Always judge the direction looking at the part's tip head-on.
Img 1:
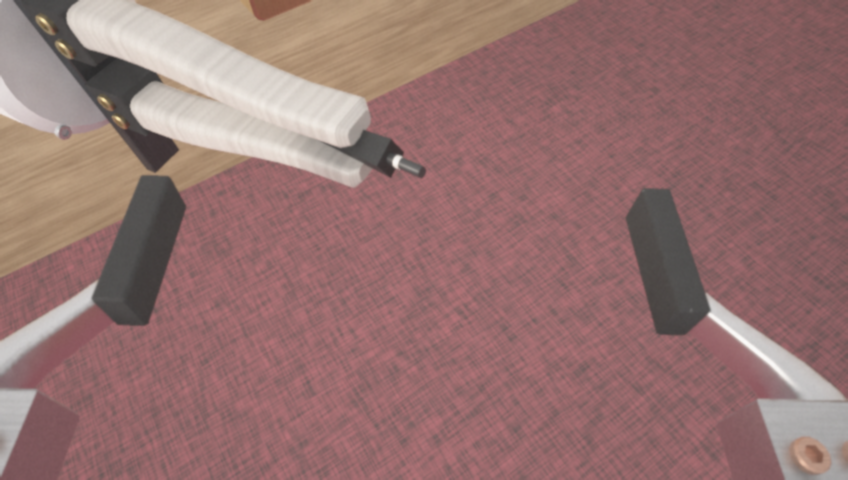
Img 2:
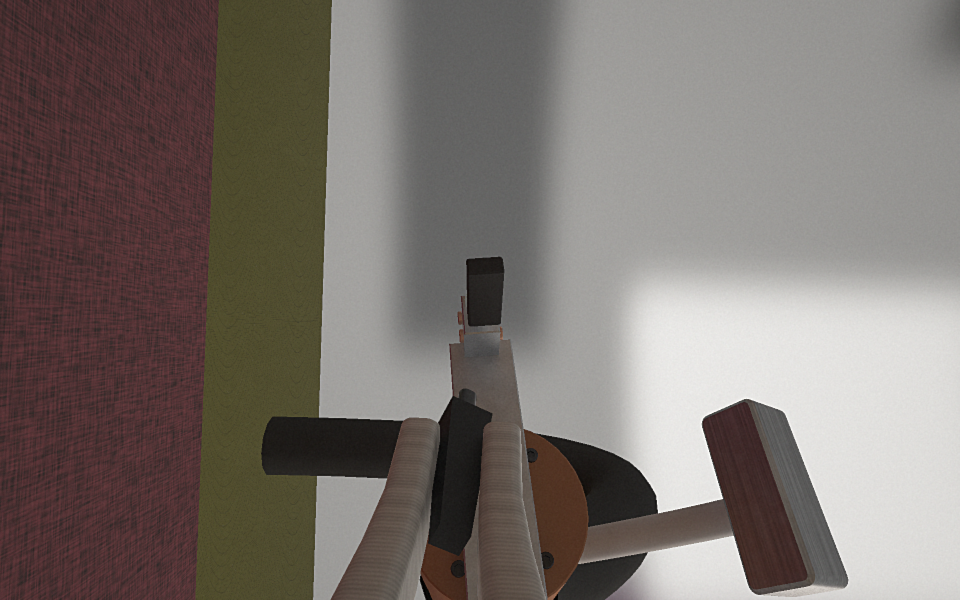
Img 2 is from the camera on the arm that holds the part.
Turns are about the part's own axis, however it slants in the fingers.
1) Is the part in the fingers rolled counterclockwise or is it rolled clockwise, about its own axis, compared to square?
counterclockwise
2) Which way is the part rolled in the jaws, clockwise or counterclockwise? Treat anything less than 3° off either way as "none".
counterclockwise
